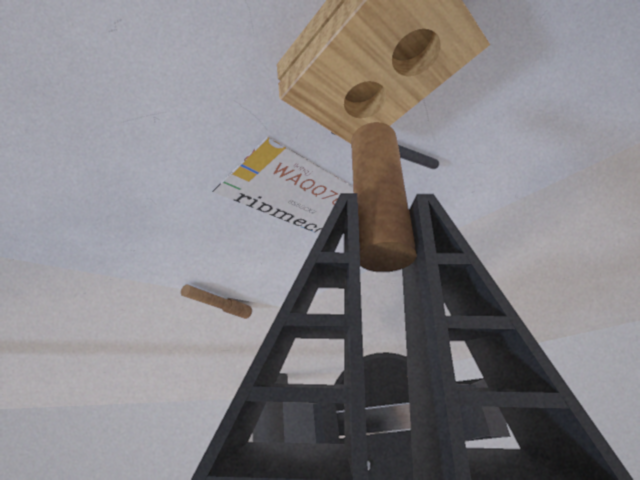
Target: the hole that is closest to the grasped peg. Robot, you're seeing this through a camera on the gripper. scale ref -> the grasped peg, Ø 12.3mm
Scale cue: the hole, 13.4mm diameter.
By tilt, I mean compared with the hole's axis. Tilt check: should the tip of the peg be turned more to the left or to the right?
left

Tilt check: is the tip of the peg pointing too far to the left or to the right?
right

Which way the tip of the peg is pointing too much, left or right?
It points too much to the right.

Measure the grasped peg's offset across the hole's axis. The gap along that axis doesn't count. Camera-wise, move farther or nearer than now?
Farther

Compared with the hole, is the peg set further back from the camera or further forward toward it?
Further forward

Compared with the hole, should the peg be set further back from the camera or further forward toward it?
Further back

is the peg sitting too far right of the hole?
no

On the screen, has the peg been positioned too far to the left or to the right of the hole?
It has been positioned too far to the left.

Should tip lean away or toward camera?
toward
